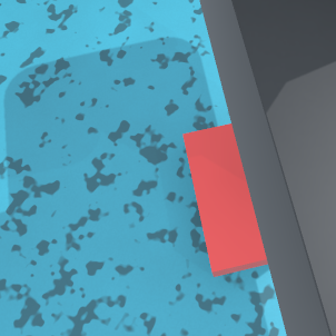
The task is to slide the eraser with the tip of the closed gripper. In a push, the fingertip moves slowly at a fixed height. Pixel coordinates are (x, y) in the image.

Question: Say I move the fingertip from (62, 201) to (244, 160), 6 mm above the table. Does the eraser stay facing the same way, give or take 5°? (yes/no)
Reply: no
